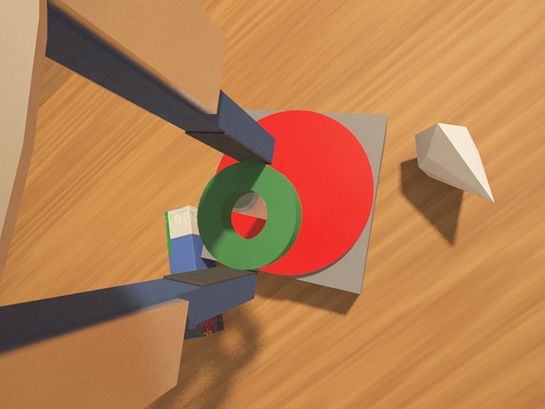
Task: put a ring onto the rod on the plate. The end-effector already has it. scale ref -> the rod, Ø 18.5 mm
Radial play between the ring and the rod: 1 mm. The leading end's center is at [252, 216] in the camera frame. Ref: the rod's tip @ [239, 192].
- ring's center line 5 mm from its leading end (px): [247, 215]
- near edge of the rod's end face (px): [253, 197]
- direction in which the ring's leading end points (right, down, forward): [0.34, 0.10, 0.93]
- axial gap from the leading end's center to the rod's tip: 0.76 cm
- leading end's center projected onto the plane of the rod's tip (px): [259, 217]
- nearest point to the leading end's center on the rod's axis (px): [232, 190]
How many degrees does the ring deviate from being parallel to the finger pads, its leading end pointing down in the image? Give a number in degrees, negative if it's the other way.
0
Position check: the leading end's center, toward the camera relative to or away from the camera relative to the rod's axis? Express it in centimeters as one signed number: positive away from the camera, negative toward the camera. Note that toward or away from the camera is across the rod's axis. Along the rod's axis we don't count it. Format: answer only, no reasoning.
-1.34
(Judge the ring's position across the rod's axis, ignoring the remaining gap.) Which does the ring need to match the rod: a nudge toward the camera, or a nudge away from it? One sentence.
It needs a nudge away from the camera.
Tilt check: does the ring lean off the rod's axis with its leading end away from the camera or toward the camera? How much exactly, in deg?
1° toward
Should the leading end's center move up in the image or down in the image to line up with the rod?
up
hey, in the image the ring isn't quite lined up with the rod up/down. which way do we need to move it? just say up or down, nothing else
up
